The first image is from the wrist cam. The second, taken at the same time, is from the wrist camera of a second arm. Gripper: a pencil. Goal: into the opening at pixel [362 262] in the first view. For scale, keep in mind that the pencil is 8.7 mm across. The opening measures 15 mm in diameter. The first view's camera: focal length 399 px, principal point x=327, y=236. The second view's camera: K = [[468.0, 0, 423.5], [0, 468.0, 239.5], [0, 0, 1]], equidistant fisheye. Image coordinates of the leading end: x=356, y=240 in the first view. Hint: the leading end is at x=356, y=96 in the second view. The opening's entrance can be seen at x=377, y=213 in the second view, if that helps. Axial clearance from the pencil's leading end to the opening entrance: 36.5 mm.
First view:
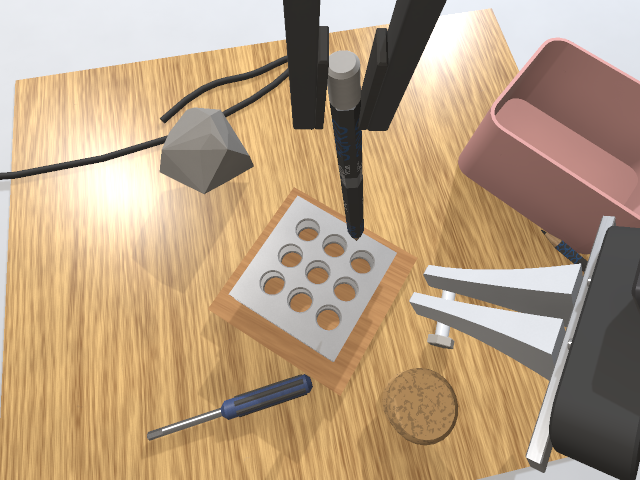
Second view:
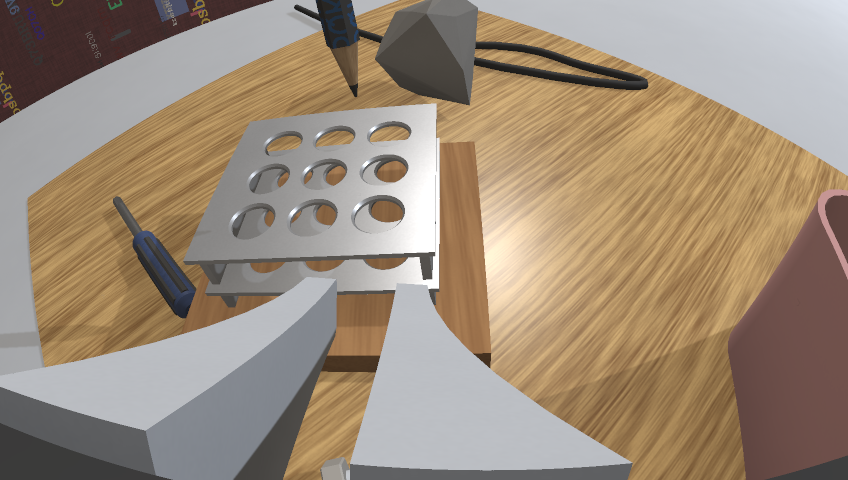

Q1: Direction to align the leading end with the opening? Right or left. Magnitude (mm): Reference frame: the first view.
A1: 7.5 mm right
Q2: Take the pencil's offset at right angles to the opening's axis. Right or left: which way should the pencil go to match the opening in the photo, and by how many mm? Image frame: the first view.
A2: Right, 7.5 mm
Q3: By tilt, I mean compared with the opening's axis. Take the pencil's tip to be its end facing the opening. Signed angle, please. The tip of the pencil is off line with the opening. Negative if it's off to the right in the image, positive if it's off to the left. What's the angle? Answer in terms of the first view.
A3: -6°
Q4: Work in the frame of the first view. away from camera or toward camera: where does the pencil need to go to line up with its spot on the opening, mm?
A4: toward camera, 0.8 mm
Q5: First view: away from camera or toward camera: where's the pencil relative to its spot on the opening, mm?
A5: away from camera, 0.8 mm
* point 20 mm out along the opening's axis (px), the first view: x=365, y=253
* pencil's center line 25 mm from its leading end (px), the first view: x=355, y=225
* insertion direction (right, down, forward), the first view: [-0.01, 0.32, 0.95]
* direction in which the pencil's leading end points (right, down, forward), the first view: [0.09, 0.32, 0.94]
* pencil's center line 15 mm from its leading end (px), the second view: x=343, y=44
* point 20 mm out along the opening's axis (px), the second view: x=366, y=161
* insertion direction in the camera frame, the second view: [0.09, 0.67, 0.74]
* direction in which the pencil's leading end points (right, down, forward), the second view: [0.14, 0.73, 0.66]
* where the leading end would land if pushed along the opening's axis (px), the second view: x=377, y=196
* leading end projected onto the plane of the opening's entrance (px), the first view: x=351, y=257
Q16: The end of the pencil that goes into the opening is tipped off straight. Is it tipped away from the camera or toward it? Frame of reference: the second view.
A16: toward
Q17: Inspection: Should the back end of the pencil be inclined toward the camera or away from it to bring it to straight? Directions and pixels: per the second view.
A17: The back end should be inclined 6° toward the camera.
